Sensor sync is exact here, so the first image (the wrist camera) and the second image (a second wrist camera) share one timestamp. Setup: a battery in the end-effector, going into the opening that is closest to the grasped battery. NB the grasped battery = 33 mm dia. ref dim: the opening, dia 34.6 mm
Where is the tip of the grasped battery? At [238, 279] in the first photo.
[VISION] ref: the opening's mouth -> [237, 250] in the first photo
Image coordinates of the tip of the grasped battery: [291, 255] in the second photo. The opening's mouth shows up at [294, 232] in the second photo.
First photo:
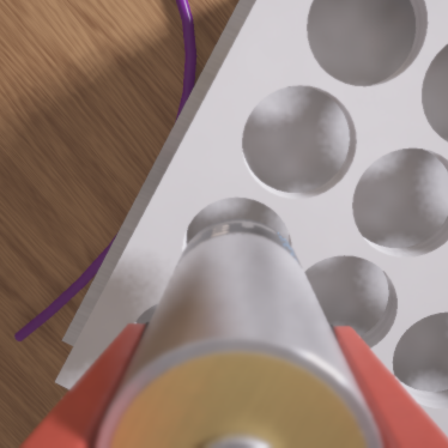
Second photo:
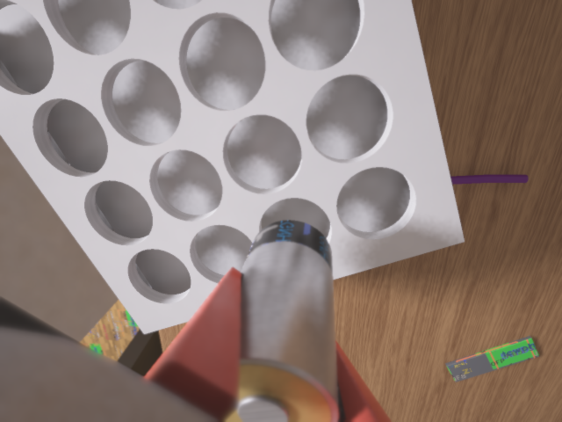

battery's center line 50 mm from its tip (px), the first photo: [238, 412]
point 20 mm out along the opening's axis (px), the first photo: [237, 278]
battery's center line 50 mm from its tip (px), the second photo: [271, 365]
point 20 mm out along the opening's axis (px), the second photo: [292, 253]
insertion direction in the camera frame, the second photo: [0.08, -0.38, 0.92]
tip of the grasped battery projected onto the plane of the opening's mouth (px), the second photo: [293, 231]
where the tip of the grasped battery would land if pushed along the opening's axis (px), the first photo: [238, 249]
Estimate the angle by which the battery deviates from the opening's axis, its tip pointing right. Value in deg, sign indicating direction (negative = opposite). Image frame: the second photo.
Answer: 2.5
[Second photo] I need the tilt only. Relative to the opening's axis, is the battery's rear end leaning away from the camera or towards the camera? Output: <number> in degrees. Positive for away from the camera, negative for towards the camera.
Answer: 3.9
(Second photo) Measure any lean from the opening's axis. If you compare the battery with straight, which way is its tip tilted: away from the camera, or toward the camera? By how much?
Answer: Toward the camera, 3.9 degrees
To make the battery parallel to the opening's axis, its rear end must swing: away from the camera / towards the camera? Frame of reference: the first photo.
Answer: away
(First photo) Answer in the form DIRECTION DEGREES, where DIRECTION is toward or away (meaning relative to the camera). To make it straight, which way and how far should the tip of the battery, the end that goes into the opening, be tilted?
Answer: toward 4.6
